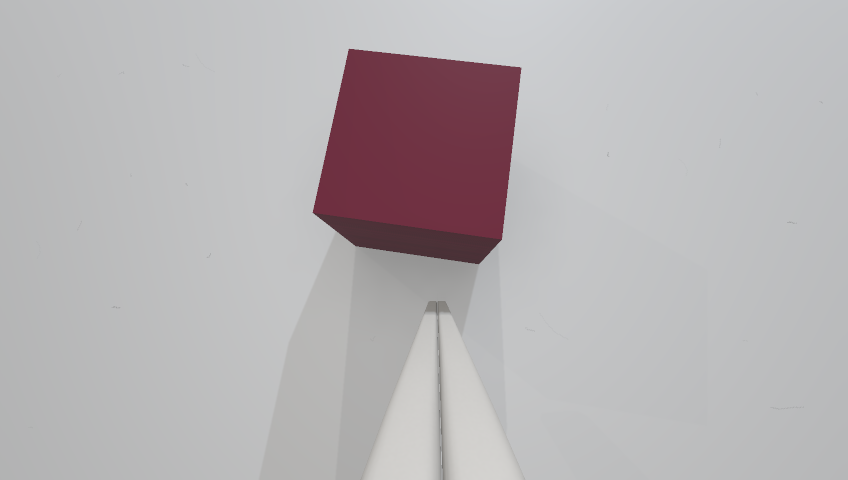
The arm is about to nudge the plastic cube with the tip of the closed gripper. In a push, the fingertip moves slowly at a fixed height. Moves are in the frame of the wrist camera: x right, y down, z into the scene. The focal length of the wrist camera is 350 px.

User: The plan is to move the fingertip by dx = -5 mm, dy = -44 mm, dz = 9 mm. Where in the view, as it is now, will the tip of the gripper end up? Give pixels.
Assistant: [420, 184]

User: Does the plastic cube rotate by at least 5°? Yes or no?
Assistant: No

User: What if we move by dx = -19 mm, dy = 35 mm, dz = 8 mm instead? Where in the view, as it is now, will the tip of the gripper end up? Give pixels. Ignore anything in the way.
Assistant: [380, 413]

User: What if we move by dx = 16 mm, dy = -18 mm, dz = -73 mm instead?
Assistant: [599, 298]

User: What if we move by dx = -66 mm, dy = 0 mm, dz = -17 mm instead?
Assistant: [196, 329]

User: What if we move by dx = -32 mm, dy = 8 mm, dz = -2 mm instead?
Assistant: [335, 341]

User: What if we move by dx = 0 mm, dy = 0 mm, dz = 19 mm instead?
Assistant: [435, 304]
